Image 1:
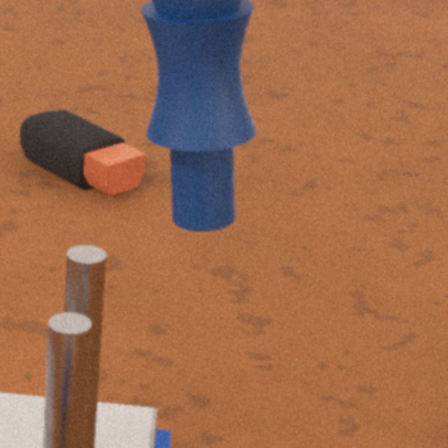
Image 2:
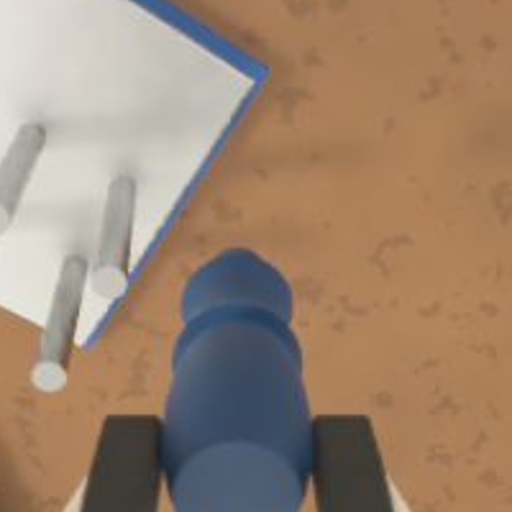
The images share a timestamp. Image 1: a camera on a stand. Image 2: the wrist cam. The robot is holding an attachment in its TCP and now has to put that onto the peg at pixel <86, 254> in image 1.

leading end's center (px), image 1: (203, 219)
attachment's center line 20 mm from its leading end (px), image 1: (201, 131)
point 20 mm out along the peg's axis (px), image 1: (91, 164)
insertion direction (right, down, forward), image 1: [-0.05, 0.93, 0.36]
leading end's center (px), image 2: (237, 275)
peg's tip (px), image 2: (108, 283)
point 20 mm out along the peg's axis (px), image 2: (102, 324)
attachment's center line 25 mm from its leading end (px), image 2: (237, 317)
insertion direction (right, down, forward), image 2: [-0.06, -0.47, 0.88]
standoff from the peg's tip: 0.002 m
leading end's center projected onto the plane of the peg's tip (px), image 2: (236, 271)
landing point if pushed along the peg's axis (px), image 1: (203, 227)
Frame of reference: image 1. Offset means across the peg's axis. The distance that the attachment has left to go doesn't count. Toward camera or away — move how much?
16 mm toward the camera.
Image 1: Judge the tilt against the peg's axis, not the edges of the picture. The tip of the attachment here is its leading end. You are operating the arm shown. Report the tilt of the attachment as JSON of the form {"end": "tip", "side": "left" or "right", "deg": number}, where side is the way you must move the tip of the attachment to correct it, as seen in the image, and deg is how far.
{"end": "tip", "side": "left", "deg": 6}
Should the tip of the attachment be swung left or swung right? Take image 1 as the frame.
It should be swung left.
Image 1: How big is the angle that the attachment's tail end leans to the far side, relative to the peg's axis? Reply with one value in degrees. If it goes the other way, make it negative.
+3
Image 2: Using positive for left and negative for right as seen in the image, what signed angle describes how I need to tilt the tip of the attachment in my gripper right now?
4°
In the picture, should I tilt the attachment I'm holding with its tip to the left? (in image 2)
Yes
